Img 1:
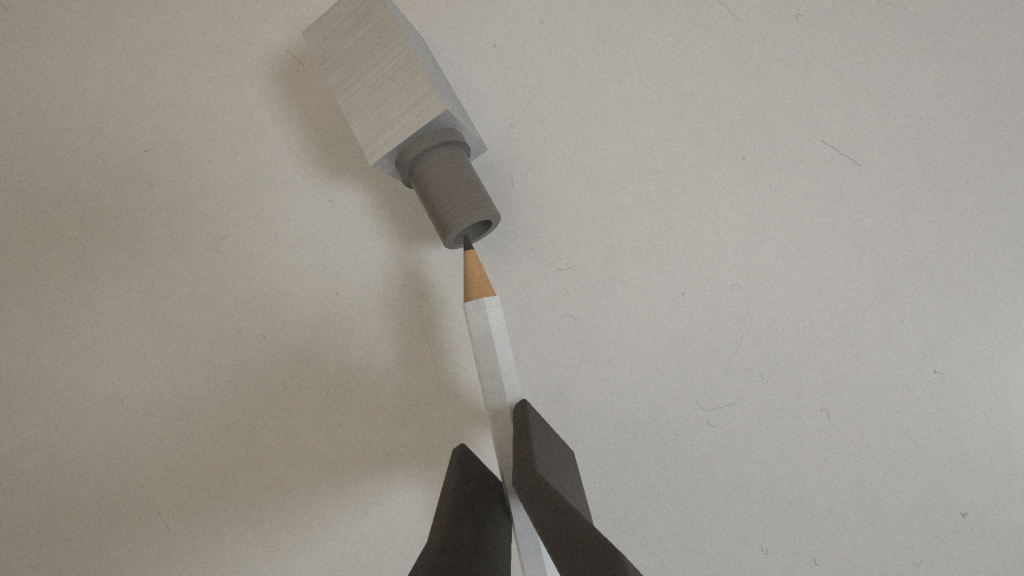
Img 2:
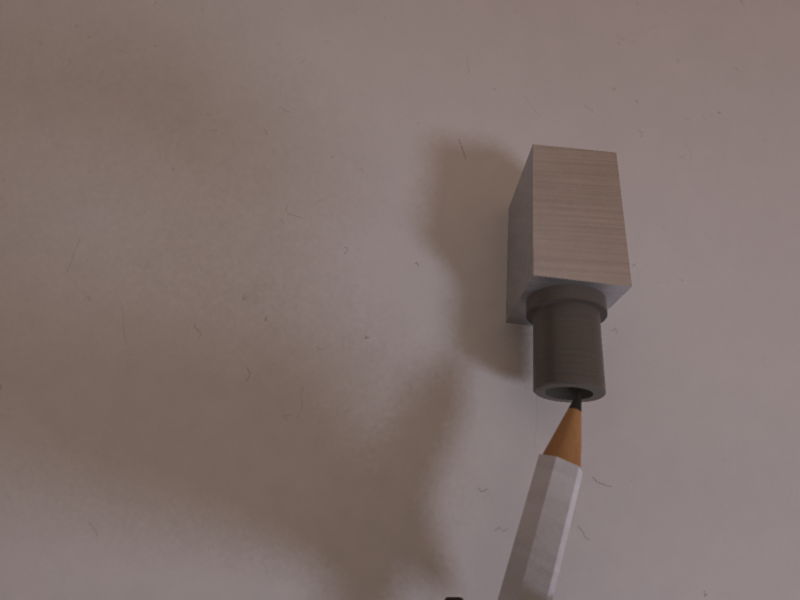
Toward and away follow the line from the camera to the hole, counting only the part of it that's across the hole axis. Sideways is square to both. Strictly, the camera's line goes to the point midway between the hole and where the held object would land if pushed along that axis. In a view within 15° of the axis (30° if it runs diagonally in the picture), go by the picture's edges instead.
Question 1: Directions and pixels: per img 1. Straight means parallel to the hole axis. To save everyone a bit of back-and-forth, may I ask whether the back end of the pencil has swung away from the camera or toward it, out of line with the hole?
Away
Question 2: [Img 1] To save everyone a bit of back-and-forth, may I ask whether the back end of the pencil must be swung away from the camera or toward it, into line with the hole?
Toward
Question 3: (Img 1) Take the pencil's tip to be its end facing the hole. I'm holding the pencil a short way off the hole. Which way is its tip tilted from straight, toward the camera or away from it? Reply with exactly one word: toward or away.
toward
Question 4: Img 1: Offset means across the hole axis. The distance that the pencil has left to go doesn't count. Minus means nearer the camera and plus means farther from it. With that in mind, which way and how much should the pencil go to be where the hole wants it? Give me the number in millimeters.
+8 mm
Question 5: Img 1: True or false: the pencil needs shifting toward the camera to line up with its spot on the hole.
False
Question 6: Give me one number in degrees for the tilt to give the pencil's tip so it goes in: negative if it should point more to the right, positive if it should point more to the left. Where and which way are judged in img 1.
+15°
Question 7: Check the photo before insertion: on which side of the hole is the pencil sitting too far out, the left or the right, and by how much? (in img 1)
The left, 2 mm
